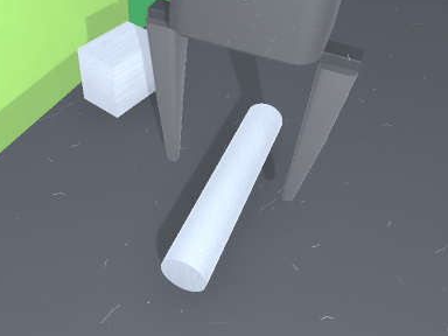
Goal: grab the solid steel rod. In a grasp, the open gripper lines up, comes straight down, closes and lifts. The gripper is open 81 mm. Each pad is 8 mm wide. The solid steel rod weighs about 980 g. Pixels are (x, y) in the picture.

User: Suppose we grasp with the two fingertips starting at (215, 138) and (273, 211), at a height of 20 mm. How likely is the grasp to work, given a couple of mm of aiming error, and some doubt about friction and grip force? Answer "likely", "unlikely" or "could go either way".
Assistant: unlikely
